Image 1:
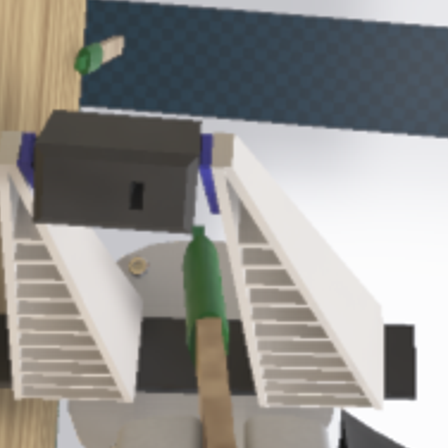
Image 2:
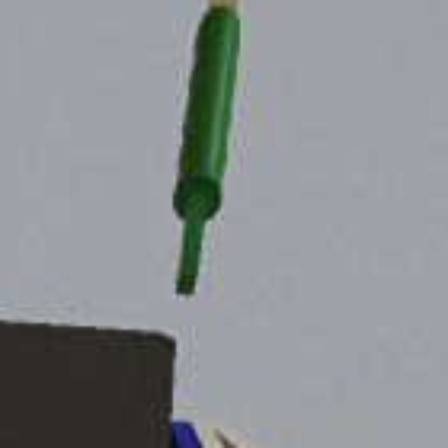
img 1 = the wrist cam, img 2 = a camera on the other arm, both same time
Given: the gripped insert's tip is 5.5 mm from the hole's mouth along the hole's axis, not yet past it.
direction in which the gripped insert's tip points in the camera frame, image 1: [-0.08, -0.26, 0.96]
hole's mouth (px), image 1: [136, 195]
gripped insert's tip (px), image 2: [186, 285]
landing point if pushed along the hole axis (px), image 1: [199, 223]
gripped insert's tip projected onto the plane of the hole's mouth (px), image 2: [183, 338]
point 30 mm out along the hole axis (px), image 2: [108, 88]
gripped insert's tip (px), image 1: [198, 238]
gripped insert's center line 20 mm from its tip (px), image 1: [204, 304]
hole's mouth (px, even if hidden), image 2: [85, 348]
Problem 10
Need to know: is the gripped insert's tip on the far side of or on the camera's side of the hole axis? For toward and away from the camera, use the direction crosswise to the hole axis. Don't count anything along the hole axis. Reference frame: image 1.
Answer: far side
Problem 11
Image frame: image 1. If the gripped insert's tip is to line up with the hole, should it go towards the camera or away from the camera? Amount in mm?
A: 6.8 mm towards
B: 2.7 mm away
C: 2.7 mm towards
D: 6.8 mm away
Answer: C
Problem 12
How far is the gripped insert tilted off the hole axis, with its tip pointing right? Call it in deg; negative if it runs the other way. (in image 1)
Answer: -3.6
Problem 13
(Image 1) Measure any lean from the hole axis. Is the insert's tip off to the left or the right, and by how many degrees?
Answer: The left, 3.6°
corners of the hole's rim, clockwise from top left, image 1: [130, 181], [144, 182], [142, 210], [128, 209]
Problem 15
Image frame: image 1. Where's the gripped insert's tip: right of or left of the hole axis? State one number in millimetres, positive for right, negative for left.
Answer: +9.1
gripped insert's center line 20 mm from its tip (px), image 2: [208, 110]
